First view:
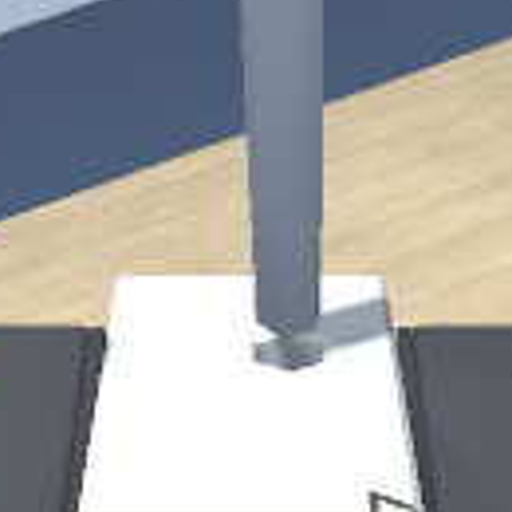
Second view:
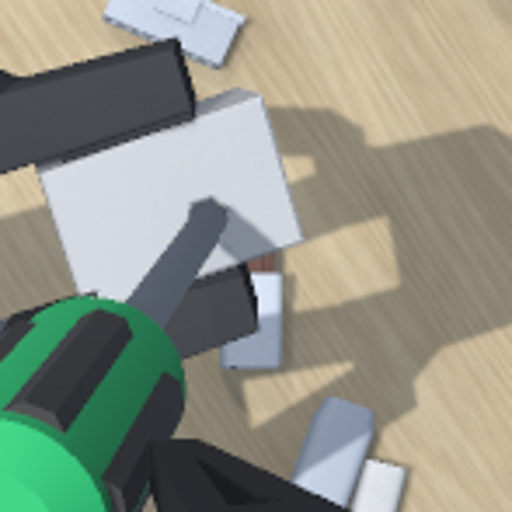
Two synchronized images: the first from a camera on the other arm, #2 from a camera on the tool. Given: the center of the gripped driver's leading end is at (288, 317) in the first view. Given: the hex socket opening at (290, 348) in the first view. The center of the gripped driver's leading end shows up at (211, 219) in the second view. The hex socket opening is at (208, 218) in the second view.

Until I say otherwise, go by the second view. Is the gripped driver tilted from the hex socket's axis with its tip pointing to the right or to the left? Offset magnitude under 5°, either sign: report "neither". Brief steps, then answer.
Tip at (211, 219)
50 mm back along its center line: (149, 306)
If it were straight, that would be at (281, 280)
The difference has a component of 127.0 px to the left
At about 8.77 px/mm, that's 127.0 / 8.77 = 14.5 mm
Its rear end leans asin(14.5 / 50) = 17° that way, so its tip points to the right
Final answer: right
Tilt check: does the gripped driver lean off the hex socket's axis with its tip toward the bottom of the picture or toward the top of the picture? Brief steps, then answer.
Tip at (211, 219)
50 mm back along its center line: (149, 306)
If it were straight, that would be at (281, 280)
The difference has a component of 31.0 px toward the bottom of the picture
At about 8.62 px/mm, that's 31.0 / 8.62 = 3.6 mm
Its rear end leans asin(3.6 / 50) = 4° that way, so its tip points toward the top of the picture
Final answer: up
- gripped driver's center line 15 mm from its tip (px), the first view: (285, 167)
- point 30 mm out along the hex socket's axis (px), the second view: (245, 250)
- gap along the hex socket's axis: 2.7 mm
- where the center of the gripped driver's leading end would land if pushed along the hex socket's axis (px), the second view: (208, 217)
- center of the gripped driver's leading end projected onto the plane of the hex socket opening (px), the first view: (288, 348)
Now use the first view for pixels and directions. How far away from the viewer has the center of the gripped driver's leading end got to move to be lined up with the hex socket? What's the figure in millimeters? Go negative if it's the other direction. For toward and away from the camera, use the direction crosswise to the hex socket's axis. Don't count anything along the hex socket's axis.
0.0
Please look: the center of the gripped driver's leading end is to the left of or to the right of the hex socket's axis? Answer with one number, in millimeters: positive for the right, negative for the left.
-0.1
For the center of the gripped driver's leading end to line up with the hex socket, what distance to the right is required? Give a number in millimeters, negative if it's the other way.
0.1
